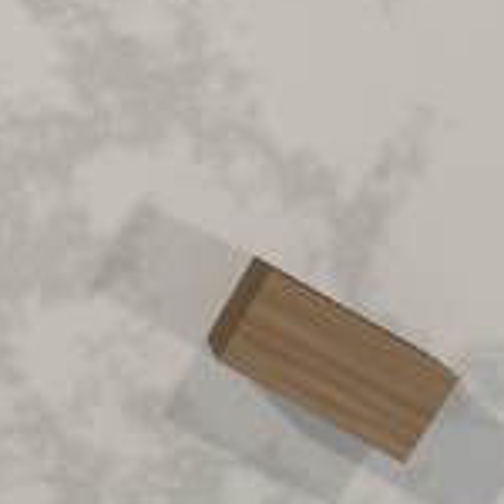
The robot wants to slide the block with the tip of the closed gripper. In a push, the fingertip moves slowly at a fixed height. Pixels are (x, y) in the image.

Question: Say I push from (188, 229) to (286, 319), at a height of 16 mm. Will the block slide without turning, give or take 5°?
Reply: Yes
